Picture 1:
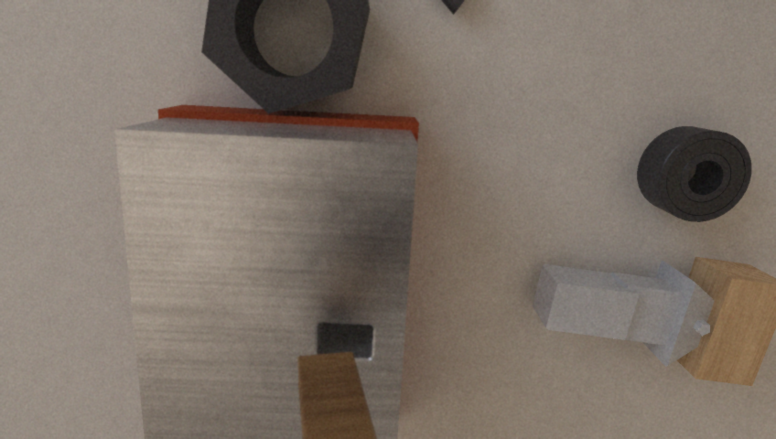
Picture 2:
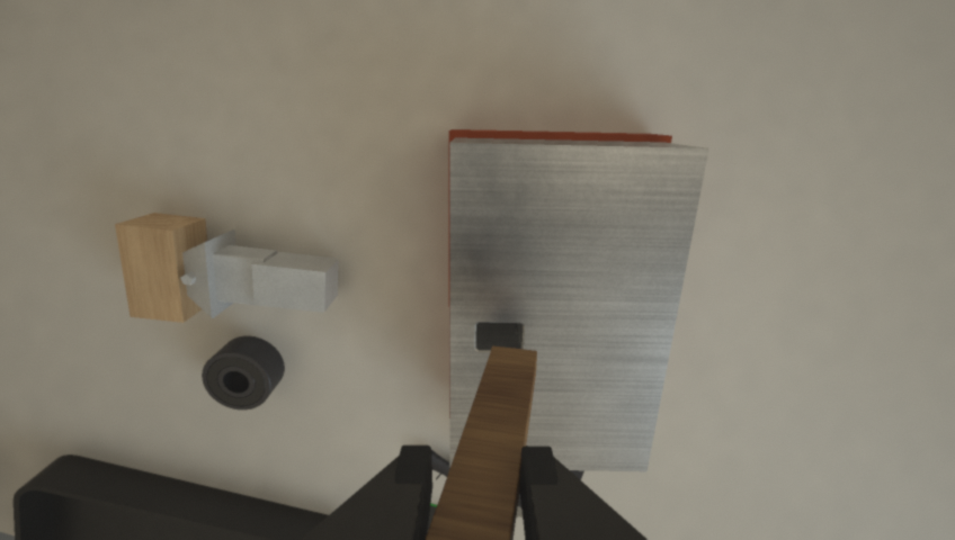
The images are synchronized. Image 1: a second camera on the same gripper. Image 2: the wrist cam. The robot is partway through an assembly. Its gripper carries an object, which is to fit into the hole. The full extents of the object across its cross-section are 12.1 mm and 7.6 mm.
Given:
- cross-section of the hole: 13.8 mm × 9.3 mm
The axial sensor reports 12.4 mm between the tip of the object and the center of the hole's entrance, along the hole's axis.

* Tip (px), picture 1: [325, 369]
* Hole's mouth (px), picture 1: [344, 341]
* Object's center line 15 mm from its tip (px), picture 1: [333, 412]
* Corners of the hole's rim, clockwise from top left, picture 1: [317, 323], [373, 325], [372, 359], [316, 357]
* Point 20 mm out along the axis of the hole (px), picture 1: [338, 390]
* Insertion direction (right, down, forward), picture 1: [-0.01, -0.28, 0.96]
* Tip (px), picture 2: [514, 360]
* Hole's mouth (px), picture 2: [499, 337]
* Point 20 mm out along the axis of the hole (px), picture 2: [502, 375]
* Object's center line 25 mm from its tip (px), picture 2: [499, 420]
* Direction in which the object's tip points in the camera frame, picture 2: [0.20, -0.32, 0.92]
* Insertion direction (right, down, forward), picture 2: [0.00, -0.33, 0.94]
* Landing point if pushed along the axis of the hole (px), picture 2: [510, 338]
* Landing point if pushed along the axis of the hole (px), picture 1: [331, 340]

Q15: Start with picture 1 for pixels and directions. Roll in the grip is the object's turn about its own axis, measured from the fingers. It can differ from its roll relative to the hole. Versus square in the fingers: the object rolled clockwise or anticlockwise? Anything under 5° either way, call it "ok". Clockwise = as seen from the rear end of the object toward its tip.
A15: ok

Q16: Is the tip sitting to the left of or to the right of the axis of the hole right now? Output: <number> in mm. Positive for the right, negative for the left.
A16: -3.4

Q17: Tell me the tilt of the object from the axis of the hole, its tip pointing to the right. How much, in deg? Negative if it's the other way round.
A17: -11

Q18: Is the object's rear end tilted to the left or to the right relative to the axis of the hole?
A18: Right

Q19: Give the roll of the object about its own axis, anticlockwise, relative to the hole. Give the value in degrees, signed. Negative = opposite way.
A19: +1

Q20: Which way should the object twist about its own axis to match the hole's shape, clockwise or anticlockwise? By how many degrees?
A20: 1° clockwise

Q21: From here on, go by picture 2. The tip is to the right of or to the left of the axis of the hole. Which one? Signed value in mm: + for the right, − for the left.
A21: +3.4

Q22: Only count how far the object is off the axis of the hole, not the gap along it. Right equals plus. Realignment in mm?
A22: -3.4 mm

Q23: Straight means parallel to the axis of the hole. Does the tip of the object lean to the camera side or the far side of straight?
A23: It leans to the far side, by 2°.

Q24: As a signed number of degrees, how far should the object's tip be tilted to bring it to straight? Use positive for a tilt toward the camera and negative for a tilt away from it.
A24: +2°
